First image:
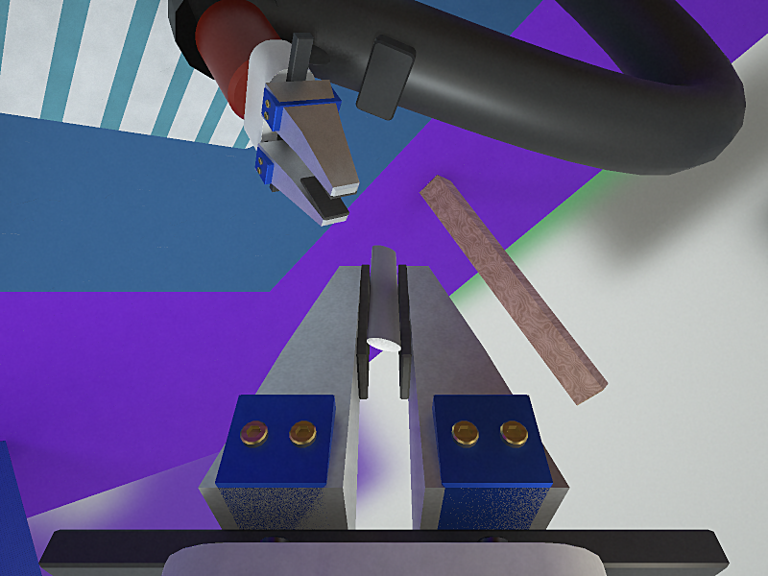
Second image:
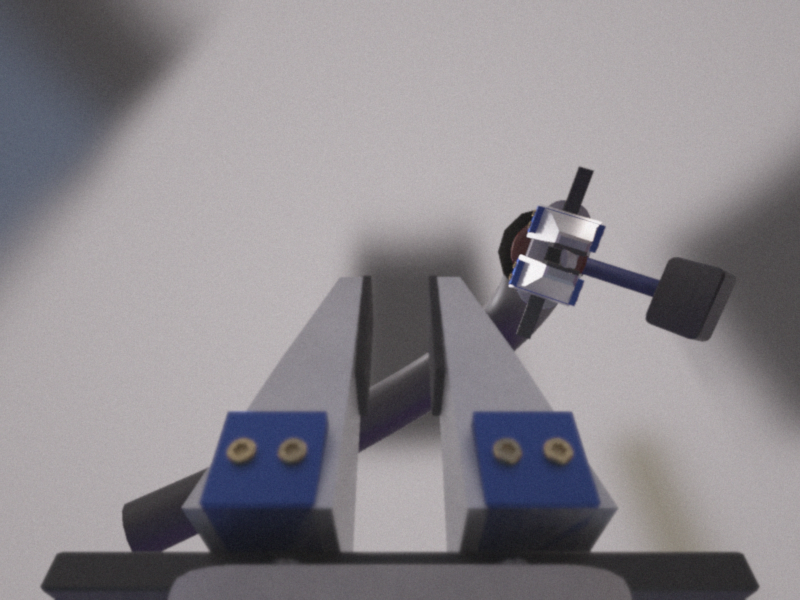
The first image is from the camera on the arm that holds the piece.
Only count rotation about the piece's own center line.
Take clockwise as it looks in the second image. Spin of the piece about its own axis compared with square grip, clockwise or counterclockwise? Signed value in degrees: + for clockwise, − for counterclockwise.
-19
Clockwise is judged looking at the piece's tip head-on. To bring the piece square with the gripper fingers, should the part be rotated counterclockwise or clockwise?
Clockwise
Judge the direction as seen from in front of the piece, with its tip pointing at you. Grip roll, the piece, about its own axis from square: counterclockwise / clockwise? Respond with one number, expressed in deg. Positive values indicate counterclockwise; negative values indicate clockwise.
19
